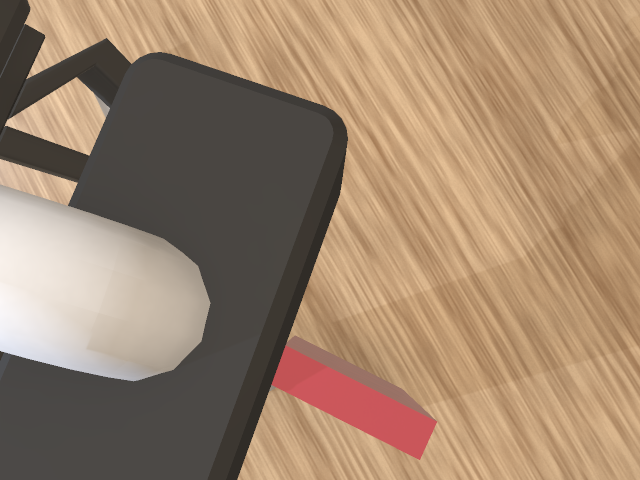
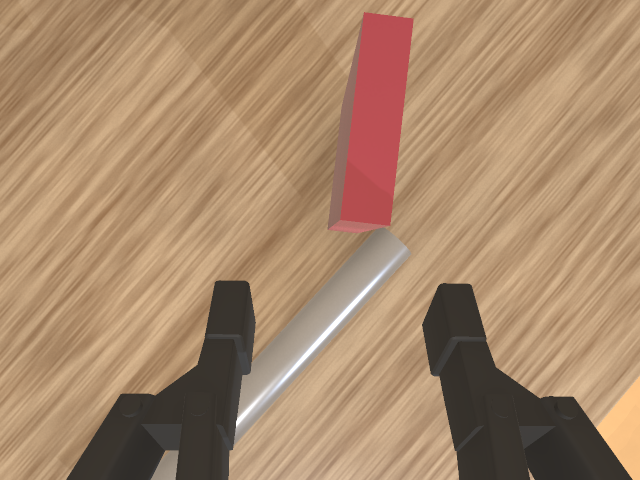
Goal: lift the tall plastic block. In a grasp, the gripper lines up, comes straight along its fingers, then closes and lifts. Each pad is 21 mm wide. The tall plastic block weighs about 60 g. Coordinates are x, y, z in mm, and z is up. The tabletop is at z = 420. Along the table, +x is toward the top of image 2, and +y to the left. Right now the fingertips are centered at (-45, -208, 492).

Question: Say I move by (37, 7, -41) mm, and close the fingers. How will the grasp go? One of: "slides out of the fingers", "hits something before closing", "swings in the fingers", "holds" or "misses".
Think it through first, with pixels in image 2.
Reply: Open fingertips: (249, 194) and (382, 196)
Their height above the table: 31 mm
Way in: clear.
The fingers overlap it by 27 mm from their tips.
Width at the pads: 20 mm
Once gripped, the pads press on it head-on.
Weight: about 60 g
Center of mass: (359, 151)
The pads can hold that.
Answer: holds

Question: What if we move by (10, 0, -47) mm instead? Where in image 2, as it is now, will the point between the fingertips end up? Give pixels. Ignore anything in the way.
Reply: (332, 264)

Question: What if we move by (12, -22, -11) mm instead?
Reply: (405, 261)

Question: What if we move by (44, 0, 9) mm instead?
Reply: (343, 153)

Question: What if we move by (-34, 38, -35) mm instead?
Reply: (233, 381)
